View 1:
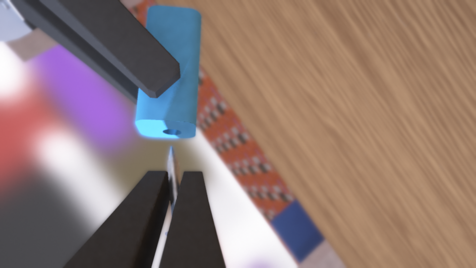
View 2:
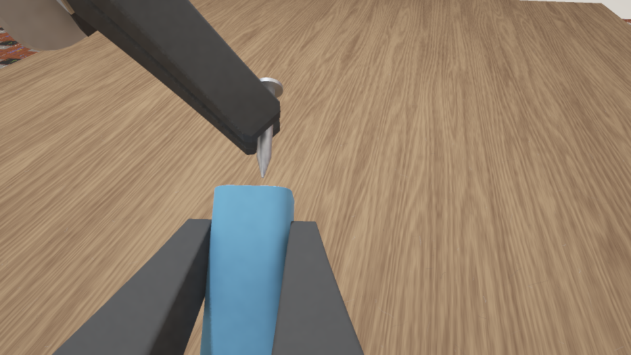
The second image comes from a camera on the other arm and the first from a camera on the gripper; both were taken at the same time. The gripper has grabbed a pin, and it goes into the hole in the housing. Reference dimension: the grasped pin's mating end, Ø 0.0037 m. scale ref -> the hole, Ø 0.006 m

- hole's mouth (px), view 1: (172, 132)
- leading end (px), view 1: (171, 145)
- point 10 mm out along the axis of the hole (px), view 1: (169, 163)
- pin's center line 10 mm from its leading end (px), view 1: (174, 177)
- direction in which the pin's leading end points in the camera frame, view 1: [-0.15, -0.94, 0.31]
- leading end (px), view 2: (262, 177)
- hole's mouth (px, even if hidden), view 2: (265, 196)
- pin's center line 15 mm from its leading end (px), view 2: (265, 124)
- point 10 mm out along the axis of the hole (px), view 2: (268, 156)
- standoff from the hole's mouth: 4.8 mm
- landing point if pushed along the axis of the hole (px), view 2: (261, 196)
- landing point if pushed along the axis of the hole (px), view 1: (172, 131)
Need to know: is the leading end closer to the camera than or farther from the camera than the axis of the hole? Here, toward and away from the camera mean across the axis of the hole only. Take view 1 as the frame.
closer
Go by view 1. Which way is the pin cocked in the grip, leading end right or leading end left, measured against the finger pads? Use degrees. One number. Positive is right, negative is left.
-9
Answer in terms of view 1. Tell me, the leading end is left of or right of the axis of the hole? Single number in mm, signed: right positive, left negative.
+0.1
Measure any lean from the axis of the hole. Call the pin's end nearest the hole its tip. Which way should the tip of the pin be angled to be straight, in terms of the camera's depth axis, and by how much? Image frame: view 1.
Toward the camera, 2°
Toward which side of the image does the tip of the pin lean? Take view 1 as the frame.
Left
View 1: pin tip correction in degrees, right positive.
9
